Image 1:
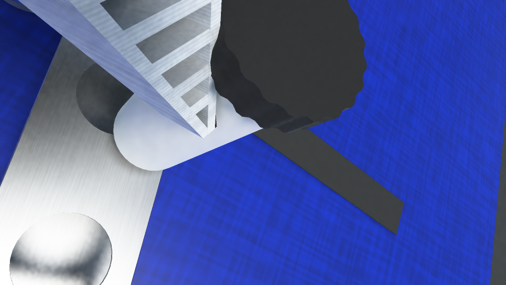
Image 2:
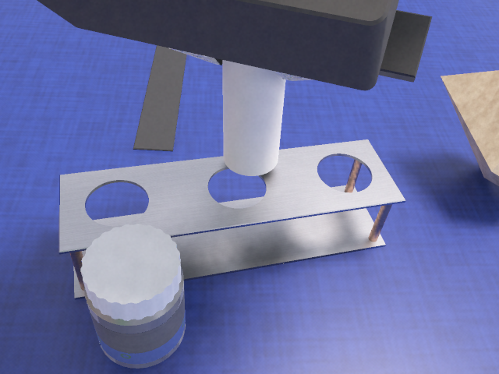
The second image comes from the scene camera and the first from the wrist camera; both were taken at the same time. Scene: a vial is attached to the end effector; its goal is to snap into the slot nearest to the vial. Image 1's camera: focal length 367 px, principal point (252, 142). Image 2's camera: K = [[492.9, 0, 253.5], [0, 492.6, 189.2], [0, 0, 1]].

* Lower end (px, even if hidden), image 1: (152, 133)
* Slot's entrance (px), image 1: (119, 96)
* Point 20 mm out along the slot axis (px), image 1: (133, 78)
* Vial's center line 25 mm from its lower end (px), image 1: (178, 114)
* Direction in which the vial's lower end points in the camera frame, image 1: [-0.55, 0.21, 0.81]
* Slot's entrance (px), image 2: (237, 186)
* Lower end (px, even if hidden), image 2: (250, 158)
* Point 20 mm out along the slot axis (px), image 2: (239, 156)
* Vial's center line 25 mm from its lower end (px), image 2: (252, 119)
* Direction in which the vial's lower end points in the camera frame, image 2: [-0.04, 0.70, 0.71]
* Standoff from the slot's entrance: 4 mm
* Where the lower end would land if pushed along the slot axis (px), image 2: (250, 164)
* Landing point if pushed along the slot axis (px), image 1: (149, 135)
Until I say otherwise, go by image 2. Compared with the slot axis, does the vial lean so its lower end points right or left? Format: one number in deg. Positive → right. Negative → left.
3
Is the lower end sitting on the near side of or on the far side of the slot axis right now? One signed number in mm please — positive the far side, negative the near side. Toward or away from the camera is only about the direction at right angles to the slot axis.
17
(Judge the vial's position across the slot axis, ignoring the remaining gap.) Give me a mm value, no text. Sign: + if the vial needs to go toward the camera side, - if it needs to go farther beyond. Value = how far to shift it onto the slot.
17
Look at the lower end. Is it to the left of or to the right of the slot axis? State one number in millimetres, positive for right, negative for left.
5
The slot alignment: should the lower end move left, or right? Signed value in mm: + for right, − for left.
-5
